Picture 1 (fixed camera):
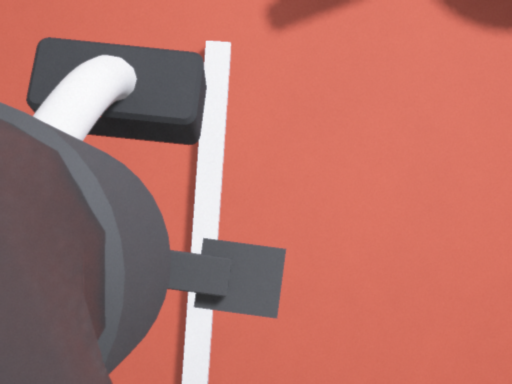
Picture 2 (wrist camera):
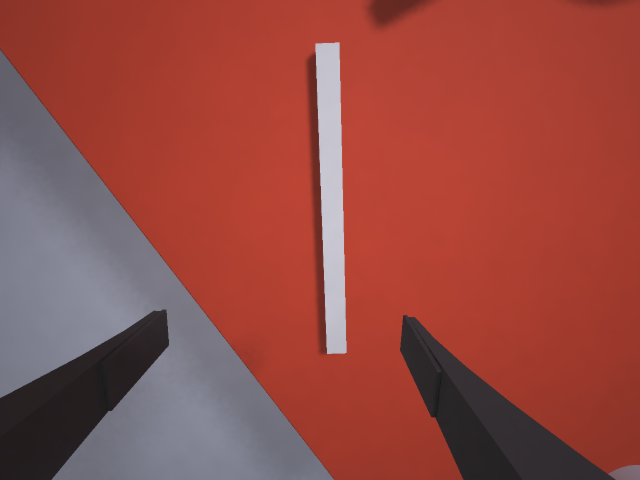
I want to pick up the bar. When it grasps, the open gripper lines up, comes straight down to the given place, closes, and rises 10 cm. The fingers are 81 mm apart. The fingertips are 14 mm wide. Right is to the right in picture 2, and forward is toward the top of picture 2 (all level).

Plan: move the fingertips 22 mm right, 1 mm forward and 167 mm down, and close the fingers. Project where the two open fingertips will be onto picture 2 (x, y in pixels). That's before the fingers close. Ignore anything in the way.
(283, 234) and (377, 236)

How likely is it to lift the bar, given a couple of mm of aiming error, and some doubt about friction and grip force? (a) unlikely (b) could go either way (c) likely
c

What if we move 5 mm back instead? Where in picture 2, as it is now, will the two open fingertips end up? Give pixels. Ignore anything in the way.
(169, 341) and (400, 346)

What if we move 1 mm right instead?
(171, 327) and (404, 332)

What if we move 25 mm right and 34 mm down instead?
(259, 291) and (437, 296)

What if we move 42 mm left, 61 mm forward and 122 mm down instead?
(182, 161) and (299, 164)

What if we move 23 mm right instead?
(234, 327) and (466, 332)

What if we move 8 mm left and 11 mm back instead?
(148, 357) and (377, 362)

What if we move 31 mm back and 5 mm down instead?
(182, 396) and (393, 400)
